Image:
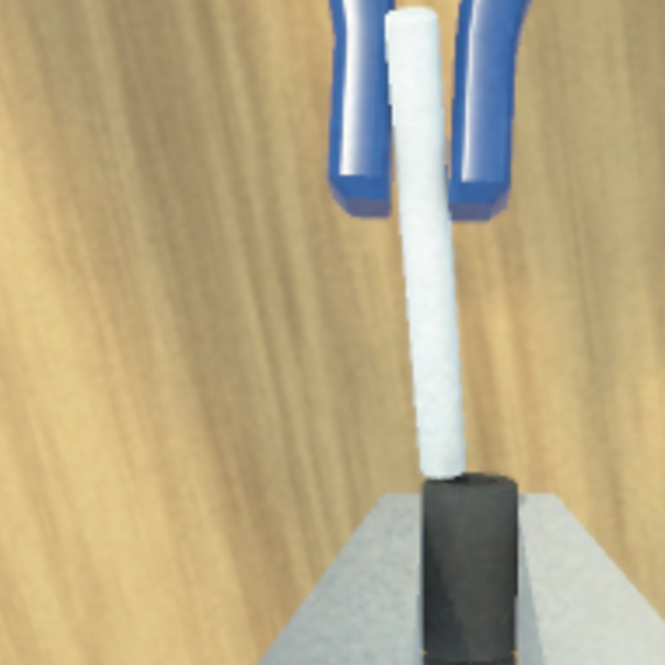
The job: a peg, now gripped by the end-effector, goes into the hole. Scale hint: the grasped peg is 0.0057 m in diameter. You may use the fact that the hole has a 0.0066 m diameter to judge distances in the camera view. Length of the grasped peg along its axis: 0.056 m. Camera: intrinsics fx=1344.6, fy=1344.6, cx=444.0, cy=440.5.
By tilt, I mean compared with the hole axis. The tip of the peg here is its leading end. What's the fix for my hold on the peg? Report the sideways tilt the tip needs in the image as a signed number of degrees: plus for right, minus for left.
-3°
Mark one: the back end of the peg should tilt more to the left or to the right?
right
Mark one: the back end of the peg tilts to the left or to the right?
left
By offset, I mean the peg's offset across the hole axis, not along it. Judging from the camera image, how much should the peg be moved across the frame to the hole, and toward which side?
3.3 mm toward the right
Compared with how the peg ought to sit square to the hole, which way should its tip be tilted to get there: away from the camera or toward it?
Toward it
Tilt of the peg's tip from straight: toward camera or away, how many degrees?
Away, 19°
